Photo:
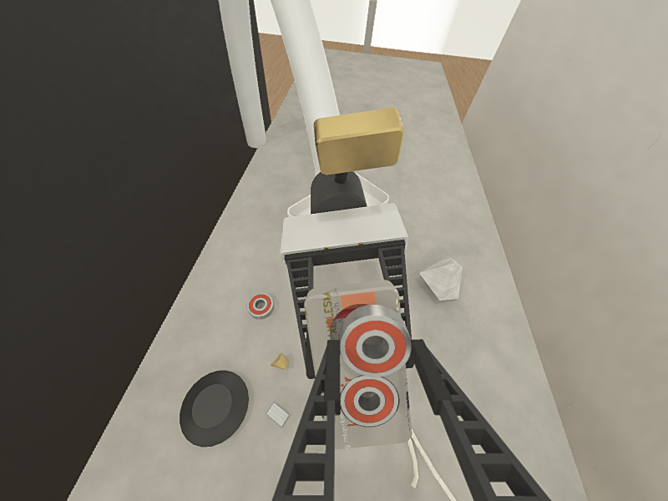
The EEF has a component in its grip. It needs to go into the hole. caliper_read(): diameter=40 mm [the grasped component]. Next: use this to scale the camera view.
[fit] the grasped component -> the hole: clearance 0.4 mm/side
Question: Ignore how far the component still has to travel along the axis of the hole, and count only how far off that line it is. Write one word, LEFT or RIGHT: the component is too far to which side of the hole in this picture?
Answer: RIGHT

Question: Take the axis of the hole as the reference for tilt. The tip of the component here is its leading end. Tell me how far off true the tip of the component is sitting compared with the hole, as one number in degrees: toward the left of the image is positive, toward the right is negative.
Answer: -3°

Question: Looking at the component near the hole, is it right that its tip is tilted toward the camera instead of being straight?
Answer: Yes

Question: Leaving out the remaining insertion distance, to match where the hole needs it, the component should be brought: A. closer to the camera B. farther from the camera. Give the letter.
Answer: B

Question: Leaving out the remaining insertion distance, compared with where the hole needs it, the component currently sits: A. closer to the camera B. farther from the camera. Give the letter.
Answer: A
